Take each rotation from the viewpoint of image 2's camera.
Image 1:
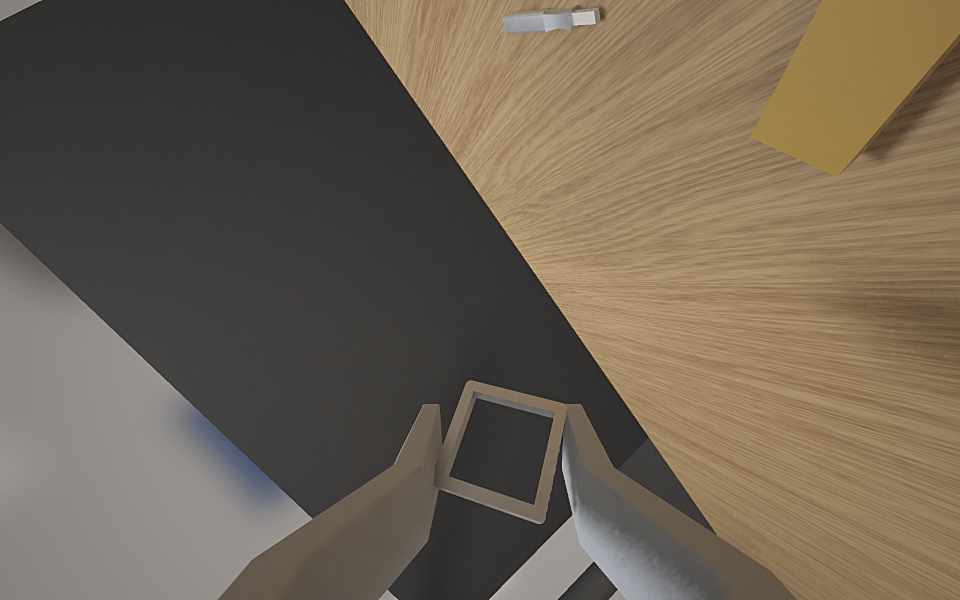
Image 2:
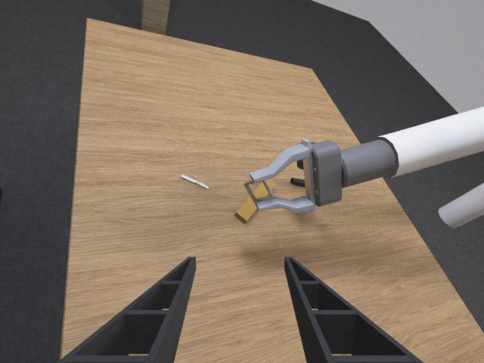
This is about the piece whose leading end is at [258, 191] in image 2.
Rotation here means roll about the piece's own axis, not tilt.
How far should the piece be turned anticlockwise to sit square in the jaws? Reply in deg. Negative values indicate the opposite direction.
-17
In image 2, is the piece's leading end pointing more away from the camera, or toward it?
Toward
